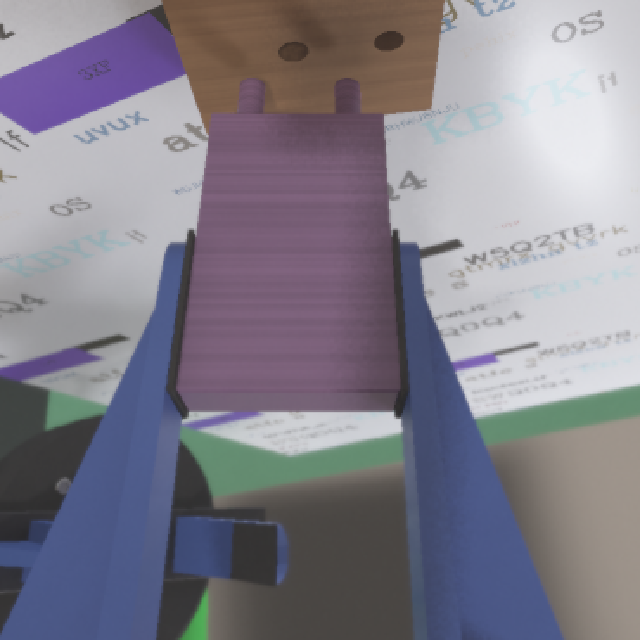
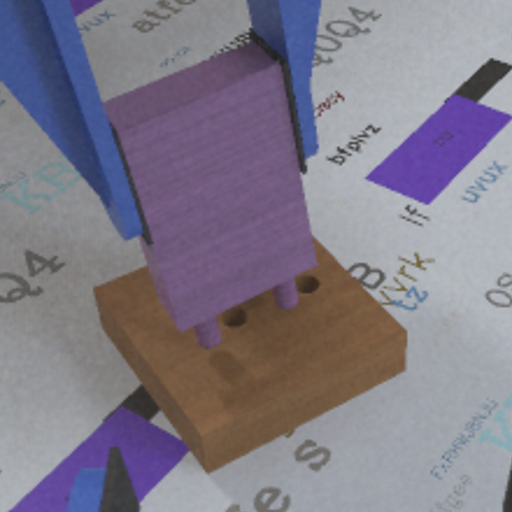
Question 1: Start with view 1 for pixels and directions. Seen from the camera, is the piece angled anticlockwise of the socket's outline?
No

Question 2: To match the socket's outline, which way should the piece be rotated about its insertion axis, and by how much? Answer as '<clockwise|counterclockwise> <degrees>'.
counterclockwise 3

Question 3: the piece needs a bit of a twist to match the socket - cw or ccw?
ccw

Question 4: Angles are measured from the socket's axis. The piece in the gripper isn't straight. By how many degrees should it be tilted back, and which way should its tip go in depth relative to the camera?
3°, tip toward the camera

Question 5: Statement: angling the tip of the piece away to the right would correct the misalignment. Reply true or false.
false

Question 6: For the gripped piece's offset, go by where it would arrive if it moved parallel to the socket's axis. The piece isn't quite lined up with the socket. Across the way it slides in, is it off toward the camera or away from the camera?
away

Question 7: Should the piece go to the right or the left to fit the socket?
It should go to the right.

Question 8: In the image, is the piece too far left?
Yes

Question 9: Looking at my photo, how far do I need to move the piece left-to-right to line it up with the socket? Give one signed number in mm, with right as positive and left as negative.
+10 mm
